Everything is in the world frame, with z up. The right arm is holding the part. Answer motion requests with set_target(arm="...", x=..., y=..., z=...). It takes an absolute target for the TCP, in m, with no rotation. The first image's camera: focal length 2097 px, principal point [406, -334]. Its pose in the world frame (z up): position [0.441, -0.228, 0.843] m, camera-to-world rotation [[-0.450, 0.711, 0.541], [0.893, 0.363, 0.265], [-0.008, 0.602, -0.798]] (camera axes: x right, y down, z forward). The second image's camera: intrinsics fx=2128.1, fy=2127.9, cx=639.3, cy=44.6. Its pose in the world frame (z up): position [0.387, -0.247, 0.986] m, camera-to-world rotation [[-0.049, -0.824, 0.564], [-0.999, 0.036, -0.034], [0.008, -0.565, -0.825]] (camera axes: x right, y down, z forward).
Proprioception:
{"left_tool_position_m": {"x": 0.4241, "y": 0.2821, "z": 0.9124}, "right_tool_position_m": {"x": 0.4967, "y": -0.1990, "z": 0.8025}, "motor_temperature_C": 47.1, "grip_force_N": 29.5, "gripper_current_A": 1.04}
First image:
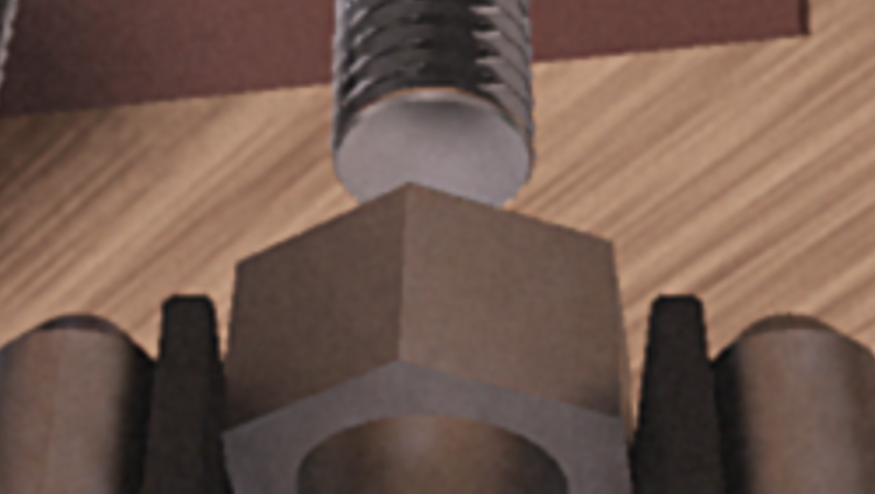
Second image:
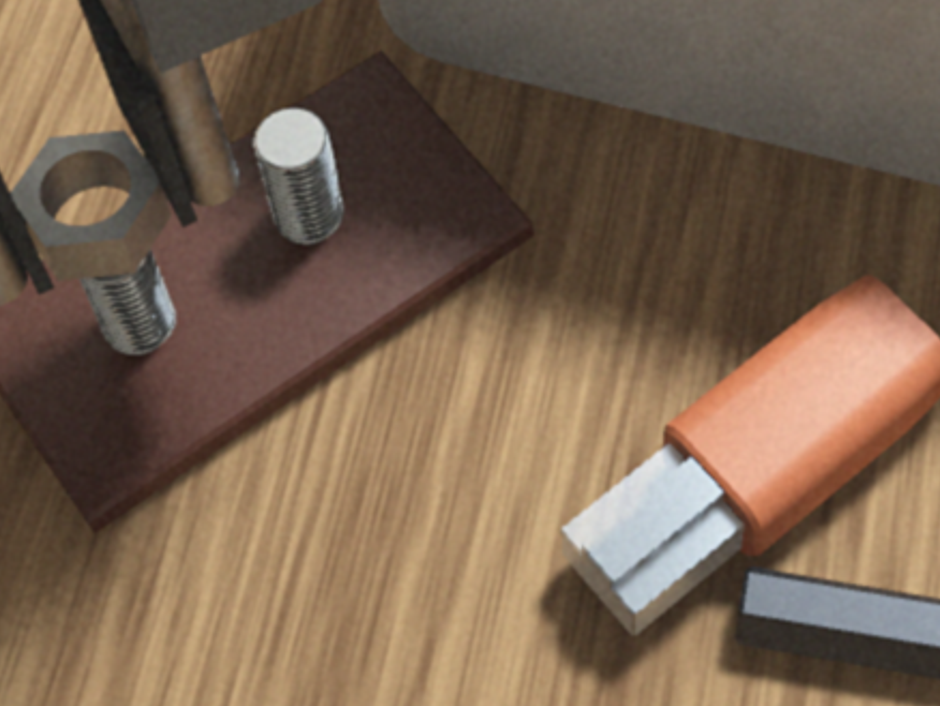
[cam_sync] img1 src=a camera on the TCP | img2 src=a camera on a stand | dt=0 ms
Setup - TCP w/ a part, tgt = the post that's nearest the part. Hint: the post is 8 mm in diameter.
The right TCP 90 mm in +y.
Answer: set_target(arm="right", x=0.4967, y=-0.1090, z=0.8025)
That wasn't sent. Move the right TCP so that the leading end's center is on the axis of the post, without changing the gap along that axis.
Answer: set_target(arm="right", x=0.4976, y=-0.1987, z=0.8025)
